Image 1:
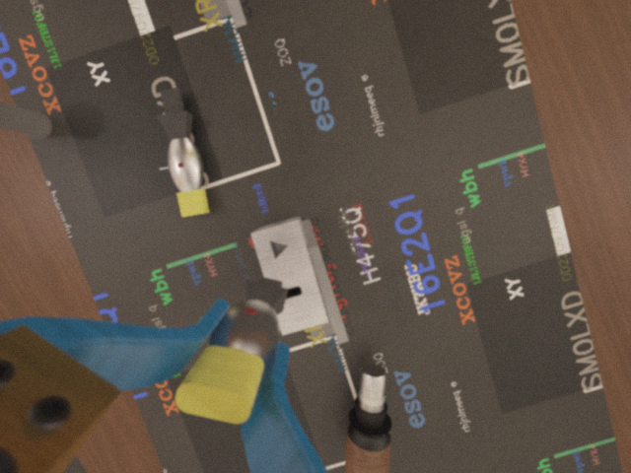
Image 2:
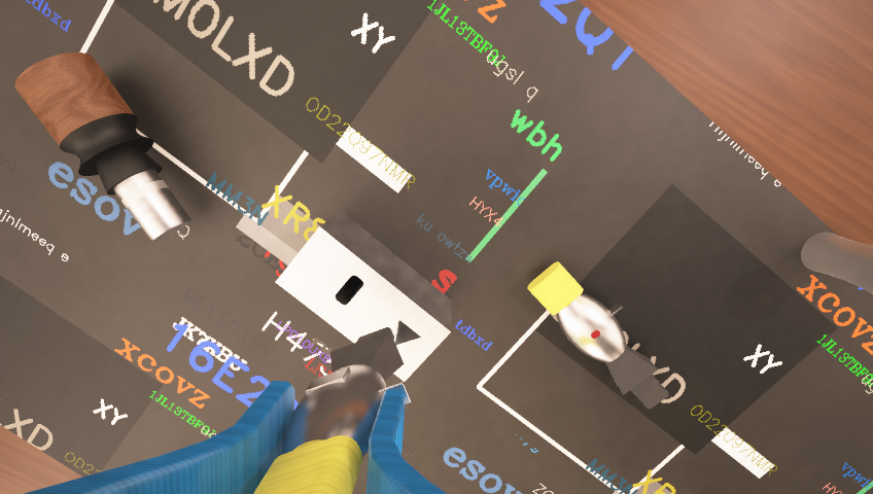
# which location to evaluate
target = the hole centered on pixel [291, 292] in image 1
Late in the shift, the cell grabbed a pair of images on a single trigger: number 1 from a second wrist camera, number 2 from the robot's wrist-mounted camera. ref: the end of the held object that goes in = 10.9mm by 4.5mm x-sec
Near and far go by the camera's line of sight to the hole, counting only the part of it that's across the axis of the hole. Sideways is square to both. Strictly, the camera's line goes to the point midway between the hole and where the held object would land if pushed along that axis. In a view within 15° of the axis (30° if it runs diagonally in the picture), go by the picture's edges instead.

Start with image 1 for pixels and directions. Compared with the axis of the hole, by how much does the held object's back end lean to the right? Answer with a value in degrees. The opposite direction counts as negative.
-1
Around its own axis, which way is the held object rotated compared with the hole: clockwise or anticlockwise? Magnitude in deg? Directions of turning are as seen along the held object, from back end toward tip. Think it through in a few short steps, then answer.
Across its tip, its midline runs from (259, 280) to (281, 285)
Matched to the hole, that would run from (259, 286) to (281, 280)
So it's rolled about 28° clockwise
Answer: Clockwise, 28°
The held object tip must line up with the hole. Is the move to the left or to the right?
Right
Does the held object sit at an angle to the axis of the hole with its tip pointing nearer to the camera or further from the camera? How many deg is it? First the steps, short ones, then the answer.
Tip at (270, 283)
50 mm back along its center line: (242, 342)
If it were straight, that would be at (249, 331)
The difference has a component of 12.2 px further from the camera
At about 3.29 px/mm, that's 12.2 / 3.29 = 3.7 mm
Its back end leans asin(3.7 / 50) = 4° that way, so its tip points nearer to the camera
Answer: Nearer, 4°
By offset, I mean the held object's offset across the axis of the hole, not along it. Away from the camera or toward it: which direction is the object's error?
Toward the camera.
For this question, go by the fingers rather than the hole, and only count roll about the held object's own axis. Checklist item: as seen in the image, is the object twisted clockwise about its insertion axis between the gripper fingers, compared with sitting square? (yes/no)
No
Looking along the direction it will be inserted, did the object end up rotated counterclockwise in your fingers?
Yes
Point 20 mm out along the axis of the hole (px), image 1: (288, 306)
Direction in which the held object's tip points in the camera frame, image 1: [0.04, -0.16, 0.99]
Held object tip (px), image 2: (376, 338)
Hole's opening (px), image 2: (349, 290)
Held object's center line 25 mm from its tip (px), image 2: (359, 374)
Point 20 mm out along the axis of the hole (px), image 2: (334, 311)
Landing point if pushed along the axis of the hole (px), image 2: (388, 307)
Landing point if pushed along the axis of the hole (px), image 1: (276, 269)
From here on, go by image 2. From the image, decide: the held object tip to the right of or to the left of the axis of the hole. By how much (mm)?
Right, 15.0 mm
